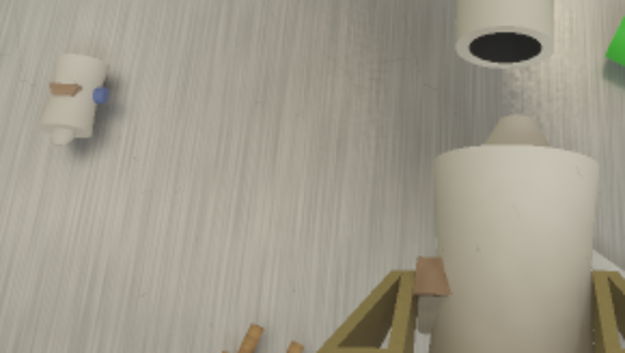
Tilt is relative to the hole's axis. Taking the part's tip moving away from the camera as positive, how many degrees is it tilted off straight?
-4°

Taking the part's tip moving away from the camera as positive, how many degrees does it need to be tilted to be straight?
4°

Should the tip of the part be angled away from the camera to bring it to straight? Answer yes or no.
yes

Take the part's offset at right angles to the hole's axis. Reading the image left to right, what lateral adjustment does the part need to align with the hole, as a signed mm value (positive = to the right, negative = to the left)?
-2 mm

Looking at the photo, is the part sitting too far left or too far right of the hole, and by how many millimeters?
Too far right, 2 mm

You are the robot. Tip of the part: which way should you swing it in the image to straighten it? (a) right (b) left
b

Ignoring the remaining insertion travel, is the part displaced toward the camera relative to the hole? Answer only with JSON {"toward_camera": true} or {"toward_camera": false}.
{"toward_camera": false}
